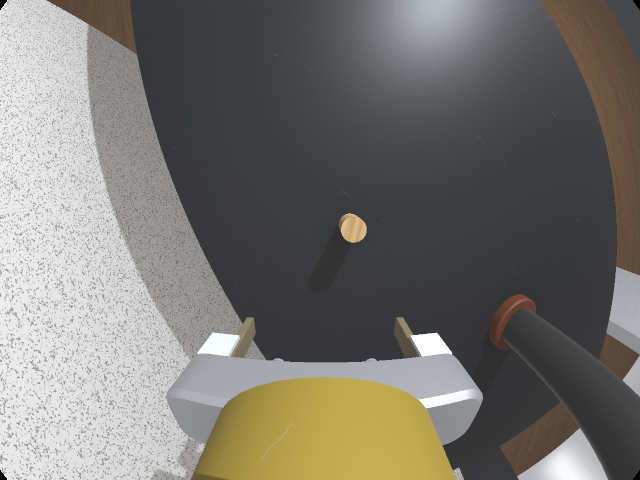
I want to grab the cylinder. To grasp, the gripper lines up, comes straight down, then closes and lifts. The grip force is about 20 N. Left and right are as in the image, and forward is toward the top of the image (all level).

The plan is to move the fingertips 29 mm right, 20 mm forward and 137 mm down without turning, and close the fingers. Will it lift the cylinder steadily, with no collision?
No.

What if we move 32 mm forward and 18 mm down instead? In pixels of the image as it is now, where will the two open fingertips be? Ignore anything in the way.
[258, 263] and [391, 263]

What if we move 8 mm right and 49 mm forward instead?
[262, 240] and [417, 240]

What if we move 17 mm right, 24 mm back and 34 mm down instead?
[294, 331] and [401, 329]

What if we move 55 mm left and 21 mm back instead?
[181, 343] and [297, 356]
